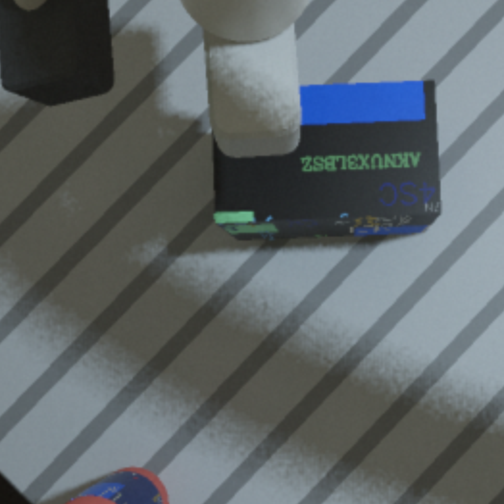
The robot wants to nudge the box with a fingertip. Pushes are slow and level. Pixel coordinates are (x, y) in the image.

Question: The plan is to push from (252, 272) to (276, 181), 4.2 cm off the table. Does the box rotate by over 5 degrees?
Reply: Yes.
